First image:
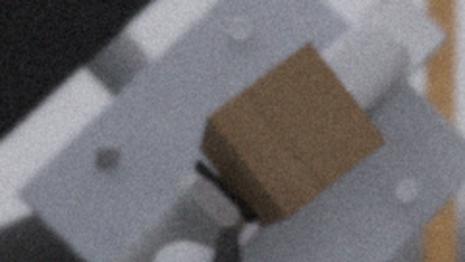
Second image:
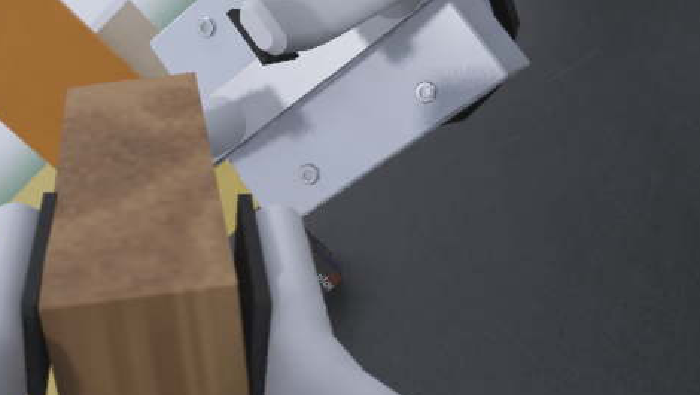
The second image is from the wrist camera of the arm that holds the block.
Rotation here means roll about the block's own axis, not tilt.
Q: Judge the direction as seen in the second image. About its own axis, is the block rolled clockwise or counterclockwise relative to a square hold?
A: Counterclockwise
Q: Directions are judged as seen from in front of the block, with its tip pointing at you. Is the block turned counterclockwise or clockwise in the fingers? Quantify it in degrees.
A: Clockwise, 8 deg
